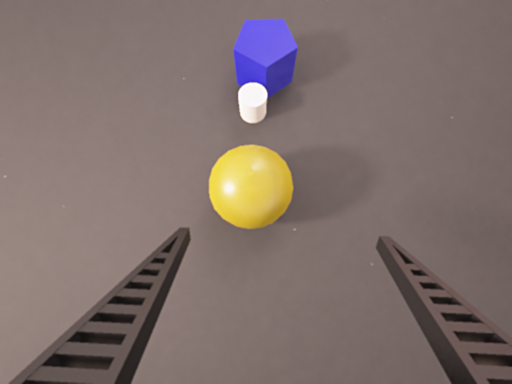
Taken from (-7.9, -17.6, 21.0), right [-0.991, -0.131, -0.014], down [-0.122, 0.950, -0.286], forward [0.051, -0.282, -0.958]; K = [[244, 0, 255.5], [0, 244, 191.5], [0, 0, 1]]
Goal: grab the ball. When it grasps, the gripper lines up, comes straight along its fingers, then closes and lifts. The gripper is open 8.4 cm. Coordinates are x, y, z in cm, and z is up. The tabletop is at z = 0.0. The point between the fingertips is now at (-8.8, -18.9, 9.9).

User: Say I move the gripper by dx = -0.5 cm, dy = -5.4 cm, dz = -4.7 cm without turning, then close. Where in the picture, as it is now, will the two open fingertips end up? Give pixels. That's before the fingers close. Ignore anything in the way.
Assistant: (231, 165) and (352, 170)

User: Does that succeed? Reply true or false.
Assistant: false

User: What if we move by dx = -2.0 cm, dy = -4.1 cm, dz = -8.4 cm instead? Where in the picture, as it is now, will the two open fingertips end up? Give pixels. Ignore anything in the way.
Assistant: (252, 199) and (354, 203)

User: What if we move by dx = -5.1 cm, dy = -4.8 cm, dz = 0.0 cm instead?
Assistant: (309, 151) and (482, 157)
